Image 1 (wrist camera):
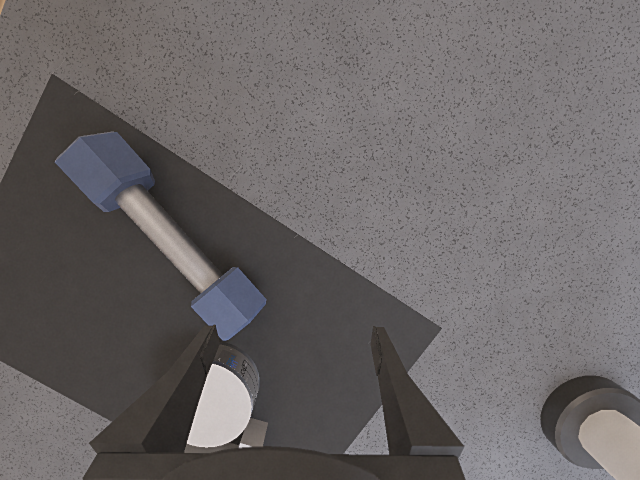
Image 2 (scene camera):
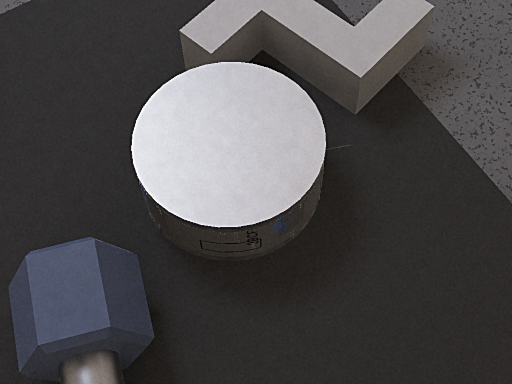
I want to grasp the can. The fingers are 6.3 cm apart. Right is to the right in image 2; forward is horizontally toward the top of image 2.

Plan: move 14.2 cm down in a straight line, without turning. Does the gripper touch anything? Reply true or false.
false
